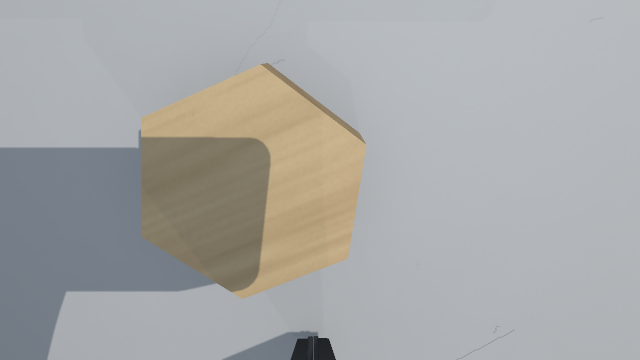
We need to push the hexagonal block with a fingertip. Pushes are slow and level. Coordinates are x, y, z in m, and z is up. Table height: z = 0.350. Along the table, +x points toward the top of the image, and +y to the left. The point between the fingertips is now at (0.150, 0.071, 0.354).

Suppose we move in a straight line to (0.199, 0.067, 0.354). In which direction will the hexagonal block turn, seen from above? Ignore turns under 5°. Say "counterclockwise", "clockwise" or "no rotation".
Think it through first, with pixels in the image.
The push goes from (313, 348) to (327, 164).
In the image, it goes mostly up.
The center of mass is at (254, 183).
The push's line passes right of the center of mass.
Pushing up, right of the center of mass, turns it counterclockwise.
Answer: counterclockwise

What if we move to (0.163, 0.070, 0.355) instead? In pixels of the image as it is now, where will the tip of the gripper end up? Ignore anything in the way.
(315, 308)
